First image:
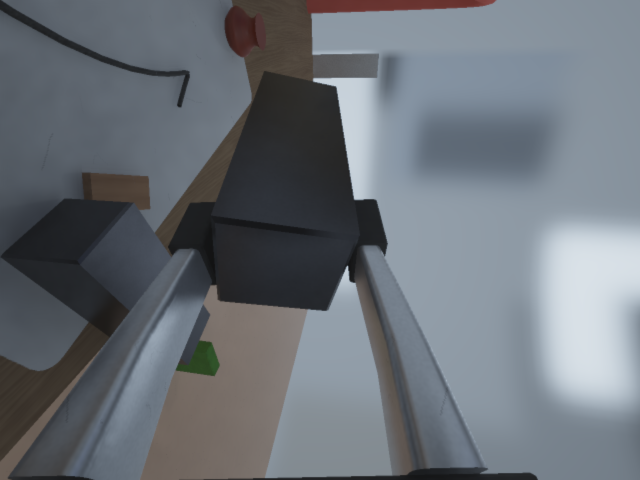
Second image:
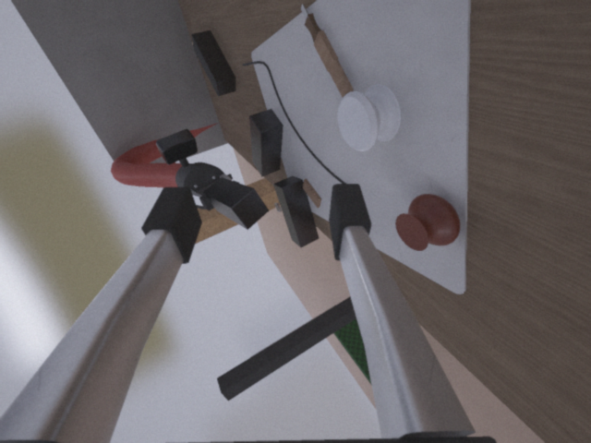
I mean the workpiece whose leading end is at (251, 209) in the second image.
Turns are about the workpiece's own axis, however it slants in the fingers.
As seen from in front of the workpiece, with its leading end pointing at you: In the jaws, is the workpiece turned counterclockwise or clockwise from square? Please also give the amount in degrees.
12° counterclockwise
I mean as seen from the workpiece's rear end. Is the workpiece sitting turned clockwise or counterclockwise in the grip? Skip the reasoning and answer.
Clockwise
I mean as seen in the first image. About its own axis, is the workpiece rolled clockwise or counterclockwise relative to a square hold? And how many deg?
12° clockwise
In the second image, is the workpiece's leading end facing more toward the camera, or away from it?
Toward
